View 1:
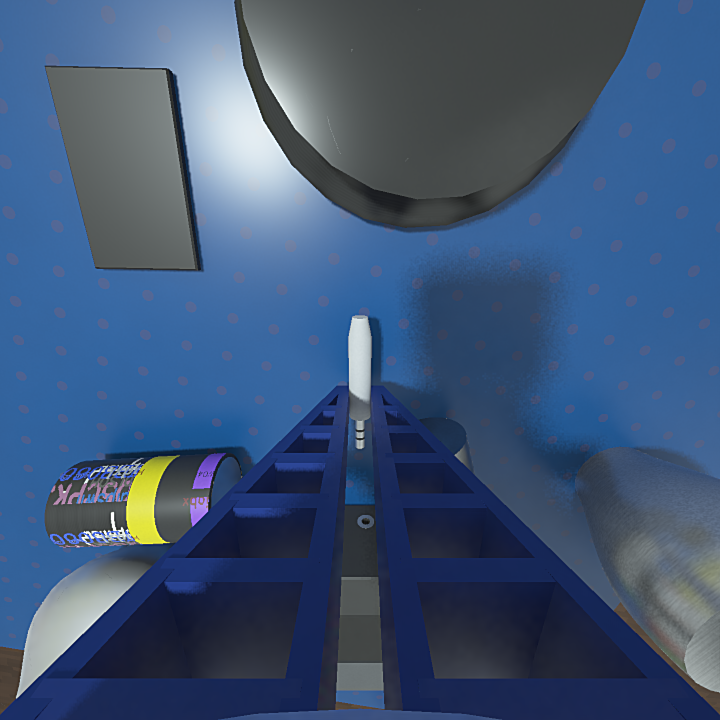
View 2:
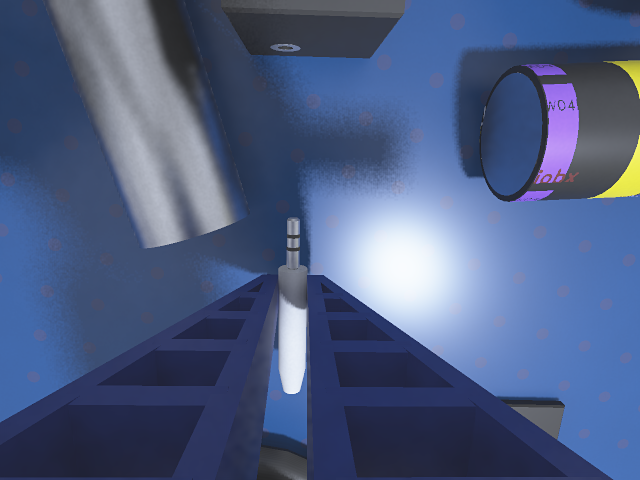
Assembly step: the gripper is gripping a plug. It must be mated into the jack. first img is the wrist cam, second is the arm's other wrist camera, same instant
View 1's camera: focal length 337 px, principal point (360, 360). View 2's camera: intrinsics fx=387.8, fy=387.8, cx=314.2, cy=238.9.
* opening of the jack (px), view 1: (365, 521)
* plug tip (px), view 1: (360, 447)
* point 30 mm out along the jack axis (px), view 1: (366, 465)
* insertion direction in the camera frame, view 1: [0.00, 0.94, 0.35]
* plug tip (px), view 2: (293, 218)
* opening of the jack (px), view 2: (285, 47)
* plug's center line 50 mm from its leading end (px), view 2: (291, 384)
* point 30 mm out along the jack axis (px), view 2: (284, 169)
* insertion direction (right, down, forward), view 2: [0.02, -0.97, -0.24]
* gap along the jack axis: 43 mm
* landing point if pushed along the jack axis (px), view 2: (295, 43)
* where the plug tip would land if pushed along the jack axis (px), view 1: (360, 530)
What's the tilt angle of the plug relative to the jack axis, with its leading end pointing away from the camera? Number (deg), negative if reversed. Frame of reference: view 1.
0
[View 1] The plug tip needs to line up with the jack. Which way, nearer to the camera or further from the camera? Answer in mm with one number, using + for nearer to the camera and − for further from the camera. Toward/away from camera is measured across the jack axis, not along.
-5
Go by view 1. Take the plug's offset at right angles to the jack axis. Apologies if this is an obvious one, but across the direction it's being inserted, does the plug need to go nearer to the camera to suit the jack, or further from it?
further
